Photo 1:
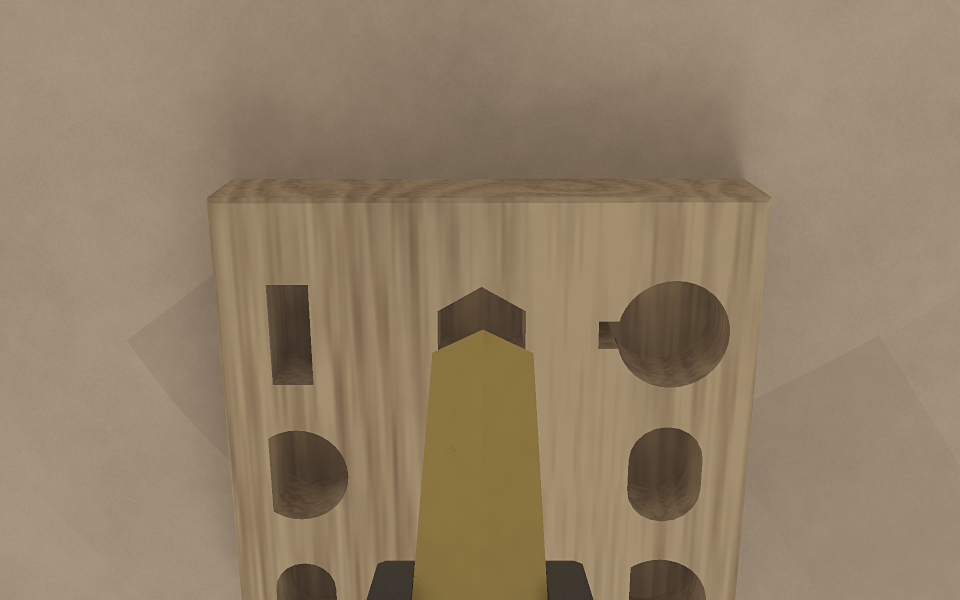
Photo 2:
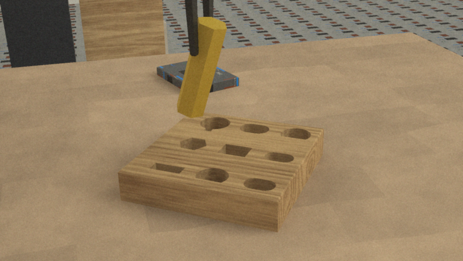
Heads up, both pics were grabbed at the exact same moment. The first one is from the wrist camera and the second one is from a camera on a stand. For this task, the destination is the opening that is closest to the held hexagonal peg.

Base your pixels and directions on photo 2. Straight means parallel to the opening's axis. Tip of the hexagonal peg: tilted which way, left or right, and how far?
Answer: 15° to the left

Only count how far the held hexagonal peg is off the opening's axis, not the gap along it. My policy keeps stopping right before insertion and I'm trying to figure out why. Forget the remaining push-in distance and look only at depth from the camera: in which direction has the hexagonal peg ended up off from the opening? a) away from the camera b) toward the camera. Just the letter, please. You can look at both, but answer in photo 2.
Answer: a

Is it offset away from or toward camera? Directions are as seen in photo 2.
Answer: Away

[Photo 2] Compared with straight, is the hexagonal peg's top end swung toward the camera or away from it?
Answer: The top end is swung toward the camera.

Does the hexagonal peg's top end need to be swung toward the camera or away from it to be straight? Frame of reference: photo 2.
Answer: The top end needs to be swung away from the camera.

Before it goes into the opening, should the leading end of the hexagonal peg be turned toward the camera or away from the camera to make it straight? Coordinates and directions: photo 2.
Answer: toward

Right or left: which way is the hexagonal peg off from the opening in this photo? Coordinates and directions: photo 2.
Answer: It's off to the left.
